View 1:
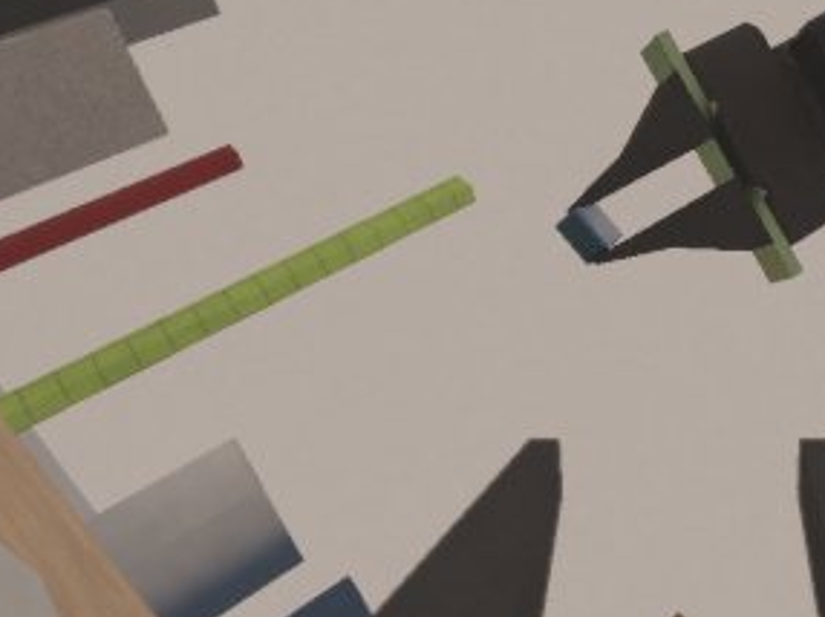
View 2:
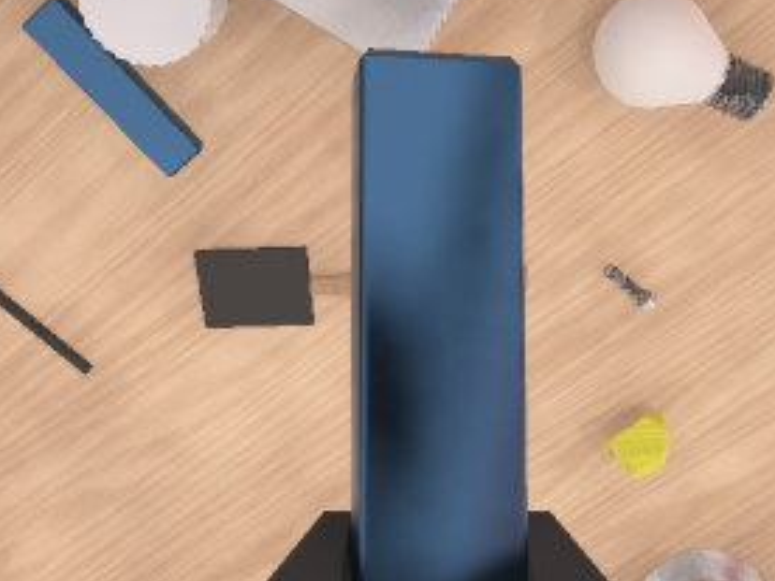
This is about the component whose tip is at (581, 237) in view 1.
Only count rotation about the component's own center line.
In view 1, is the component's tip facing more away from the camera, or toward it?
Toward

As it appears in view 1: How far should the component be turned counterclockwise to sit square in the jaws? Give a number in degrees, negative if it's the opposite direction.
-11

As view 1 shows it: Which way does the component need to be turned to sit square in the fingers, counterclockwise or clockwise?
Clockwise

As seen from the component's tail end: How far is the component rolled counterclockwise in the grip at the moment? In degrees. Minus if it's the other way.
-11

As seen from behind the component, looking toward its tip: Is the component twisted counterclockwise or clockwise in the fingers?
Clockwise
